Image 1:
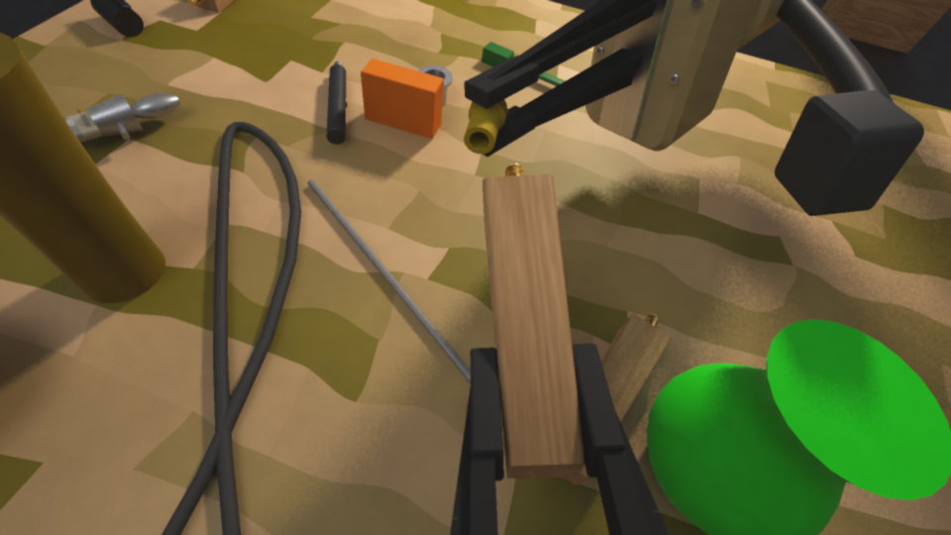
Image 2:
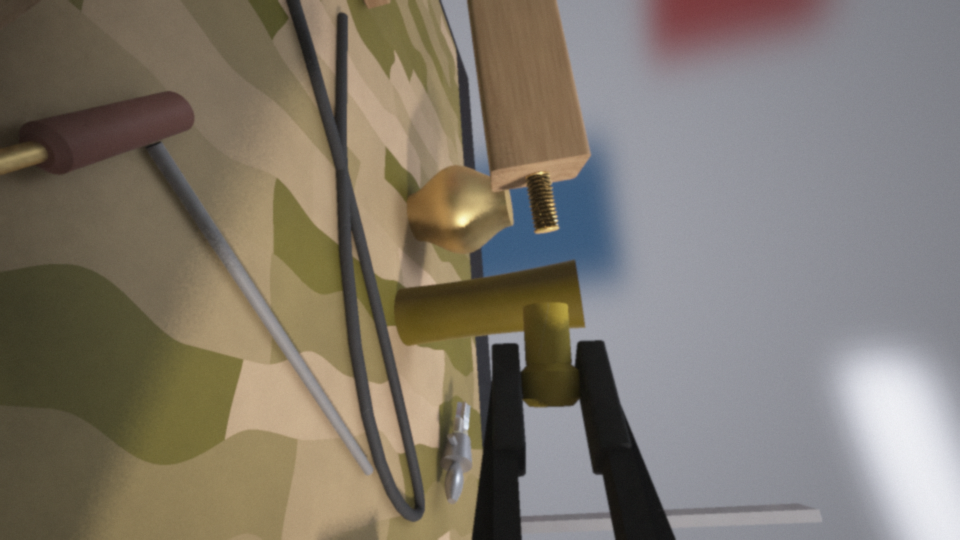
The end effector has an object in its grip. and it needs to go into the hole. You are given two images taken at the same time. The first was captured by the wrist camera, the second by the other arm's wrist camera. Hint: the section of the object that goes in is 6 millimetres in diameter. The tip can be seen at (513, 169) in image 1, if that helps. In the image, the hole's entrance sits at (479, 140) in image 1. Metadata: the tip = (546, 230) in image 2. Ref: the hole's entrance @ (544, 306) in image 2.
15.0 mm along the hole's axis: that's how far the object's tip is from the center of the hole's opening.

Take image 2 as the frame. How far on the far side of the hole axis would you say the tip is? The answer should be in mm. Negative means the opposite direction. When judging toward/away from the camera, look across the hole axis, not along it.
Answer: -14
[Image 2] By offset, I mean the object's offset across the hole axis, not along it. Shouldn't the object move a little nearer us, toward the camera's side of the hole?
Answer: No
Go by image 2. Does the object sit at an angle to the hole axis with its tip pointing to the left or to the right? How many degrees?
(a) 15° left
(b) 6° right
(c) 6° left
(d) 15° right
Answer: b
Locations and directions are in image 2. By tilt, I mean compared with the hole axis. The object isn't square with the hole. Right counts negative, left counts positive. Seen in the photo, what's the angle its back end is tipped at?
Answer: 6°
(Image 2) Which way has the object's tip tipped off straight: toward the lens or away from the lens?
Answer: Away from the lens, by 12°.
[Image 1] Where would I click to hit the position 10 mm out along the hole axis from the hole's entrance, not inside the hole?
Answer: (474, 157)
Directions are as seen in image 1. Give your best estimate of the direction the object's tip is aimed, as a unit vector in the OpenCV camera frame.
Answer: [-0.03, -0.84, 0.55]
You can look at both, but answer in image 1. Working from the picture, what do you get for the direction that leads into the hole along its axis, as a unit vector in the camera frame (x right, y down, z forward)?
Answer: [0.18, -0.75, 0.63]
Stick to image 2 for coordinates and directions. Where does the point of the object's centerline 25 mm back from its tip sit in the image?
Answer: (528, 124)
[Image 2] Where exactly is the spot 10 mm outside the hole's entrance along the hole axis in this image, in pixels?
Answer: (542, 267)
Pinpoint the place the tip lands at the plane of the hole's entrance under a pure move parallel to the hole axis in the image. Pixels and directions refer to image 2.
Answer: (551, 295)
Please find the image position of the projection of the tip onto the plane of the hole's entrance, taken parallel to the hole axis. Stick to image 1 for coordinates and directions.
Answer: (519, 143)
